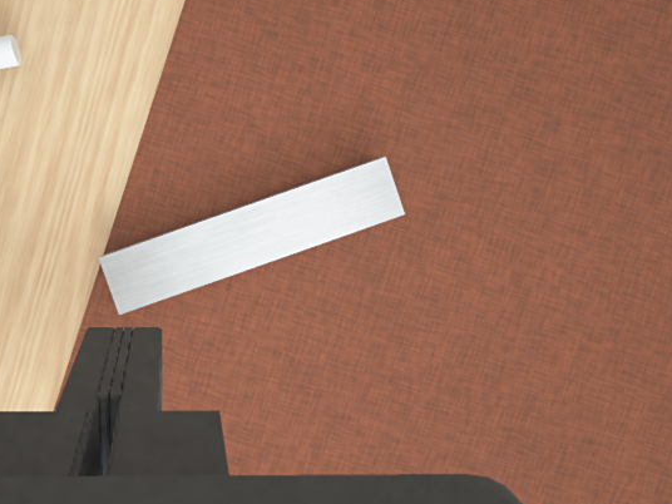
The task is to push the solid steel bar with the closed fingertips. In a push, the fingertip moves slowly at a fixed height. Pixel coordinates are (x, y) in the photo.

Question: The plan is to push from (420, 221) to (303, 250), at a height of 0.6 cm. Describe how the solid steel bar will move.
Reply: It slides along with almost no turn.
